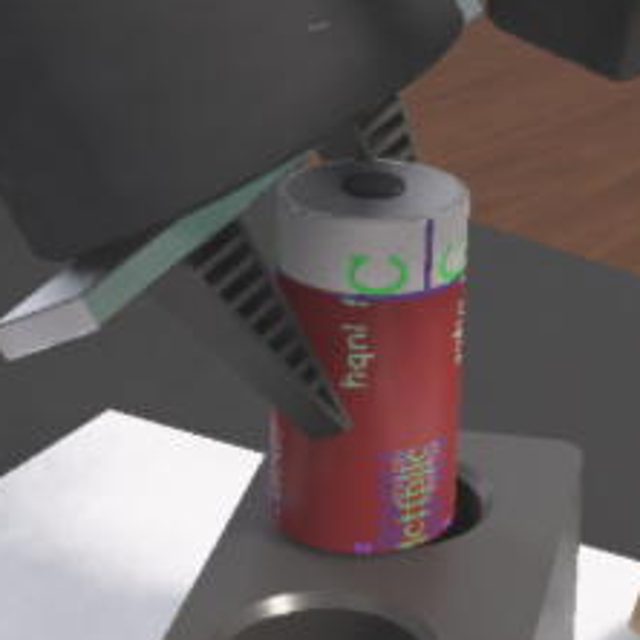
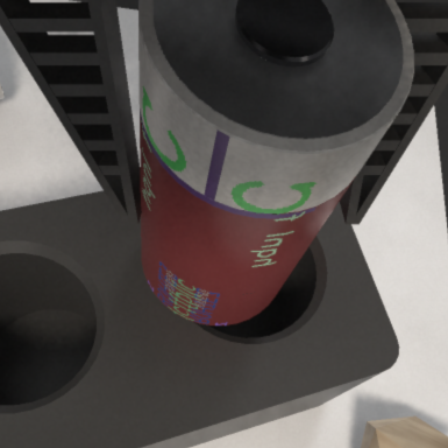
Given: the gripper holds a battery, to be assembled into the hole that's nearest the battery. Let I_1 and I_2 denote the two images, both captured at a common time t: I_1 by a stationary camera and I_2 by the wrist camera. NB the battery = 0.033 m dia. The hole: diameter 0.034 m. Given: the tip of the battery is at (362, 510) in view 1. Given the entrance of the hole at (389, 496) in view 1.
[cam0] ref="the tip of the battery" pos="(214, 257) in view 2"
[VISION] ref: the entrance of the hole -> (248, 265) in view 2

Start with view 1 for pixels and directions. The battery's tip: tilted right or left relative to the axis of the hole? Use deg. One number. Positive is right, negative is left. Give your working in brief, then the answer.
Tip at (362, 510)
50 mm back along its center line: (371, 248)
If it were straight, that would be at (366, 251)
The difference has a component of 4.3 px right
At about 5.79 px/mm, that's 4.3 / 5.79 = 0.7 mm
Its top leans asin(0.7 / 50) = 1° that way, so its tip points left
Answer: -1
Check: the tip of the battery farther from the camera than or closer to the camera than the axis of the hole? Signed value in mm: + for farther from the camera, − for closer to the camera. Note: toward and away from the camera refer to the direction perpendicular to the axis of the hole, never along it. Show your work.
View 1: tip at (362, 510), hole at (389, 496)
View 2: tip at (214, 257), hole at (248, 265)
Let g be the gap along the axis, d the offset away from view 1's camera, and s the offset to the right in view 1
s ≈ -4.9 mm
In view 1 it looks -2.5 mm out along the axis: 0.88 g + 0.48 d = -2.5
In view 2 it looks -7.9 mm across the axis (right is positive): 0.65 d + 0.76 s = -7.9
Solving: g = 0.7 mm, d = -6.4 mm
Answer: -6.4
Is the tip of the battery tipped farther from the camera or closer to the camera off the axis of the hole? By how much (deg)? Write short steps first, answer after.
Tip at (362, 510)
50 mm back along its center line: (371, 248)
If it were straight, that would be at (366, 251)
The difference has a component of 3.3 px farther from the camera
At about 2.23 px/mm, that's 3.3 / 2.23 = 1.5 mm
Its top leans asin(1.5 / 50) = 2° that way, so its tip points closer to the camera
Answer: 2° closer
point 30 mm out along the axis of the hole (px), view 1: (393, 345)
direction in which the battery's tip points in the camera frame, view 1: [-0.06, 0.96, 0.26]
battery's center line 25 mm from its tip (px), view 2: (232, 198)
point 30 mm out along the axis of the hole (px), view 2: (276, 193)
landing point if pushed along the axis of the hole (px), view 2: (214, 258)
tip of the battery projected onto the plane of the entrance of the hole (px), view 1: (362, 513)
